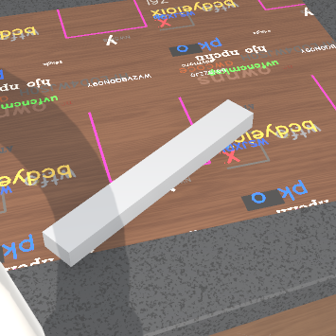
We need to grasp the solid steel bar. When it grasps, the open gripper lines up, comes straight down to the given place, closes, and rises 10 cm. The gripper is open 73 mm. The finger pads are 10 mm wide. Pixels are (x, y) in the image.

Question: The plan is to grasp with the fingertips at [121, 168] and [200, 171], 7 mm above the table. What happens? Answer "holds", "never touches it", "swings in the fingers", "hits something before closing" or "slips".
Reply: slips
